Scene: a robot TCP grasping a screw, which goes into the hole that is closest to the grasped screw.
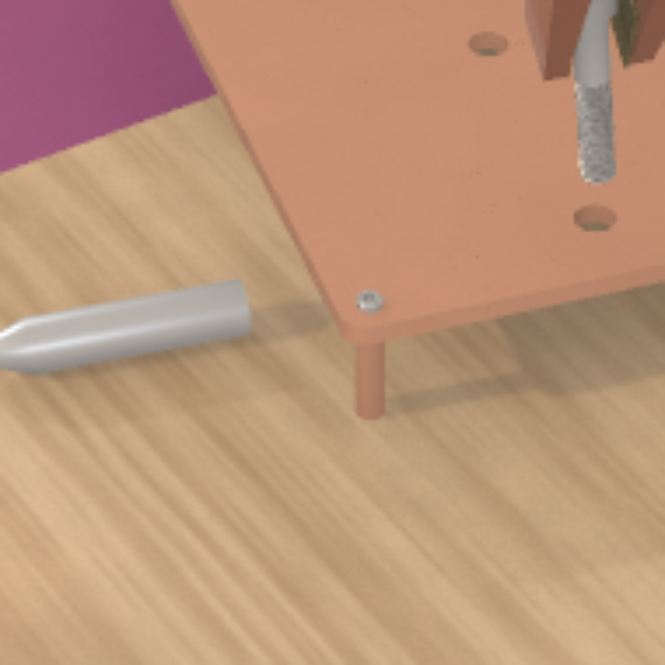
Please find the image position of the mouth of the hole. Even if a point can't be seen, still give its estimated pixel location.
[595, 218]

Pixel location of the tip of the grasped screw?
[598, 173]

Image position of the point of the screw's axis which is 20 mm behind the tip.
[592, 72]

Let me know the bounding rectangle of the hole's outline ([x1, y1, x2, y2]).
[573, 204, 616, 231]

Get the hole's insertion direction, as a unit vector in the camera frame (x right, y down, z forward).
[-0.03, 0.74, 0.67]

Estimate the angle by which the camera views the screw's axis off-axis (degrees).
55 degrees

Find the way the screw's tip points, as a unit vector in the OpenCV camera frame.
[0.05, 0.76, 0.64]

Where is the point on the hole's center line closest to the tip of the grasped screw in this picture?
[597, 168]

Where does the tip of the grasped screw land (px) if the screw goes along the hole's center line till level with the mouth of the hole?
[595, 223]

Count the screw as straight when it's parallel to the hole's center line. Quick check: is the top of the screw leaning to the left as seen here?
Yes.

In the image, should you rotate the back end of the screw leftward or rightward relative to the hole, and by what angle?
Rightward, 5°

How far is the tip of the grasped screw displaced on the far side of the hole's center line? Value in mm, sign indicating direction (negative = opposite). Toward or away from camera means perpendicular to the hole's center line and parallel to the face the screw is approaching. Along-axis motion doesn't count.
-1

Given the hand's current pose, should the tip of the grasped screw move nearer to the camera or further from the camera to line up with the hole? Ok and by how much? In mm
further, 1 mm

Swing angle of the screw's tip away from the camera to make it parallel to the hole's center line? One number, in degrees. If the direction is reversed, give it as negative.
2
